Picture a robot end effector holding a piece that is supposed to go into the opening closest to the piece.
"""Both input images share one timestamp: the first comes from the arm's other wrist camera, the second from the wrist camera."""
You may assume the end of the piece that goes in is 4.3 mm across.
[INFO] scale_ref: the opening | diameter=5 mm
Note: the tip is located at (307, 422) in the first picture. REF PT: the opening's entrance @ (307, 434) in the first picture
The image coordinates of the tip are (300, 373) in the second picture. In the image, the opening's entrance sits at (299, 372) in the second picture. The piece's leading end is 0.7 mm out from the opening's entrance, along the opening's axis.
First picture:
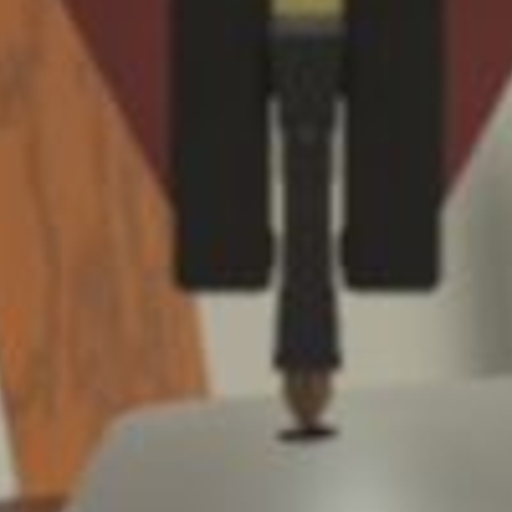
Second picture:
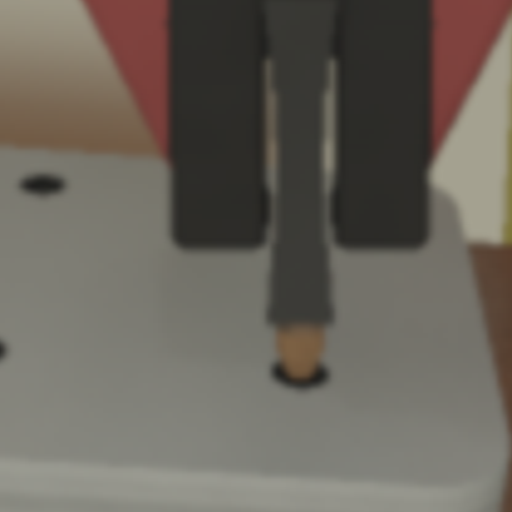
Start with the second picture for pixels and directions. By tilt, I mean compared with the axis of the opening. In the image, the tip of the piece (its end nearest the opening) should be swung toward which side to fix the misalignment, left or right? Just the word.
left
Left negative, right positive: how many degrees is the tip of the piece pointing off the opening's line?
5°
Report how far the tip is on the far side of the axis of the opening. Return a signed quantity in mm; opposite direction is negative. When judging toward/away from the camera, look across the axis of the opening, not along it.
-1
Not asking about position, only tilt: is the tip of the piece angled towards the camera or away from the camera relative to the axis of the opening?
Towards
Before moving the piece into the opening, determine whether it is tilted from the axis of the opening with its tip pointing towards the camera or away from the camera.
Towards
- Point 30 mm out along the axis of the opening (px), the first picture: (278, 60)
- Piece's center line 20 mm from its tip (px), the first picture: (307, 184)
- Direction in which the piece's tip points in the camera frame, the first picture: [0.00, 0.95, 0.33]
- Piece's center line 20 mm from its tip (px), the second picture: (300, 144)
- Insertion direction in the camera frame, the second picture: [-0.08, 0.88, 0.47]
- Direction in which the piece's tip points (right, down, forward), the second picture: [0.00, 0.95, 0.33]
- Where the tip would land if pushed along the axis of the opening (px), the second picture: (299, 380)
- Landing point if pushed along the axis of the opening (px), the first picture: (307, 430)
